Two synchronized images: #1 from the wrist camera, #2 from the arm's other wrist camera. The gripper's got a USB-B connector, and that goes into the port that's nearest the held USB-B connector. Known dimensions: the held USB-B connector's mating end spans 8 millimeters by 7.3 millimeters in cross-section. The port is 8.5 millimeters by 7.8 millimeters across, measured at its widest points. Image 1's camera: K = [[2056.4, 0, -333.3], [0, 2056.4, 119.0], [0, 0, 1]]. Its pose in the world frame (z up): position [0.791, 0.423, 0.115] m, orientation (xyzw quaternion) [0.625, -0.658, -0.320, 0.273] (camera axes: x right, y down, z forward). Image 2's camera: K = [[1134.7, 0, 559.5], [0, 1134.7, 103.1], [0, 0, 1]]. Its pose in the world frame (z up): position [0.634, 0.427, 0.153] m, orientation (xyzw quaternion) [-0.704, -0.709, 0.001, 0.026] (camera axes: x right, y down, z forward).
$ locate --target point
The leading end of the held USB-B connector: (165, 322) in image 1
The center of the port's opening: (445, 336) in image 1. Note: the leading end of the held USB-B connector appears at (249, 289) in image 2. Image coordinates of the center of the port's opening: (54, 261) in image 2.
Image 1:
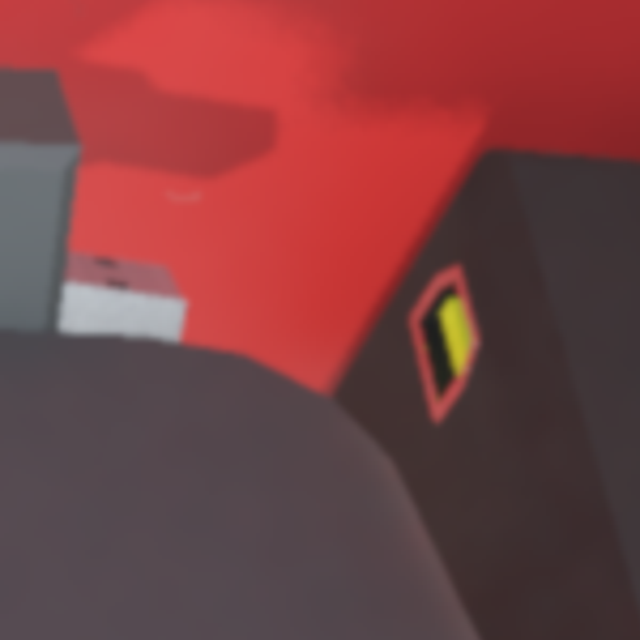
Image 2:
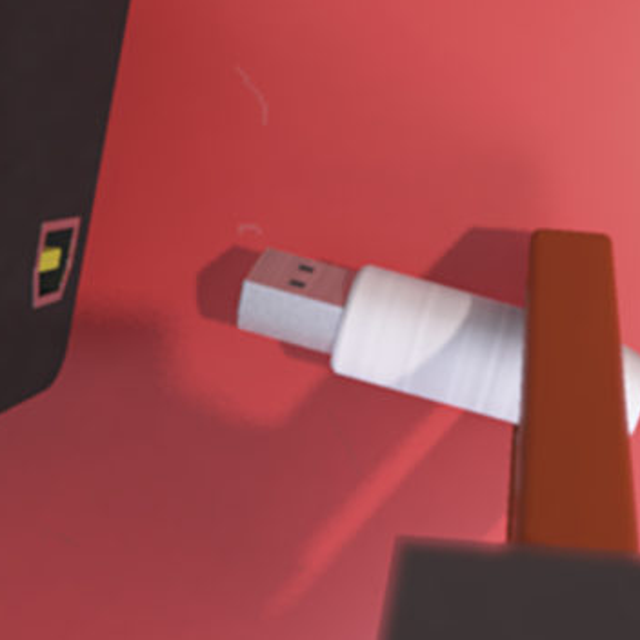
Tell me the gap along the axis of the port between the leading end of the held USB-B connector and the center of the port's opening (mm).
23
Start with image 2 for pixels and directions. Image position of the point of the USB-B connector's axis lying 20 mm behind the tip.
(412, 335)
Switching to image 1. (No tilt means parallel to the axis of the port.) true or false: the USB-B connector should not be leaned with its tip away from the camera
true
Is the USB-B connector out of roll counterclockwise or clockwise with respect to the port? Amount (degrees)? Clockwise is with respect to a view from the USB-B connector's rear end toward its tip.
24° counterclockwise
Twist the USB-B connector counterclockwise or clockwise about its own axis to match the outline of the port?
Clockwise
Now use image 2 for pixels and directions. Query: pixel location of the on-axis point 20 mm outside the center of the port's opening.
(223, 288)
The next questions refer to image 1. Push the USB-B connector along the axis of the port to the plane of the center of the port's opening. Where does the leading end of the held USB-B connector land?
(444, 345)
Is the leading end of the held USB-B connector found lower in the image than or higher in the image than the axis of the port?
Lower
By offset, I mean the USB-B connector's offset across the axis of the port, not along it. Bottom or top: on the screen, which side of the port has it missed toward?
bottom
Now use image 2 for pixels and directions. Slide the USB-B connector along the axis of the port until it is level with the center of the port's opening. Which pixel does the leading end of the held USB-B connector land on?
(53, 257)
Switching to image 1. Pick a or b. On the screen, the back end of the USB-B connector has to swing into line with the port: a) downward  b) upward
a
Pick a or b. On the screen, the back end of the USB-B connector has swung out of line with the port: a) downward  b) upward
b
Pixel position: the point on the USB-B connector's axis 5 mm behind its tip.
(106, 313)
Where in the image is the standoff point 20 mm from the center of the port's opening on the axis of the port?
(204, 316)
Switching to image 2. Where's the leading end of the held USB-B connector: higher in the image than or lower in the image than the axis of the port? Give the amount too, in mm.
0 mm
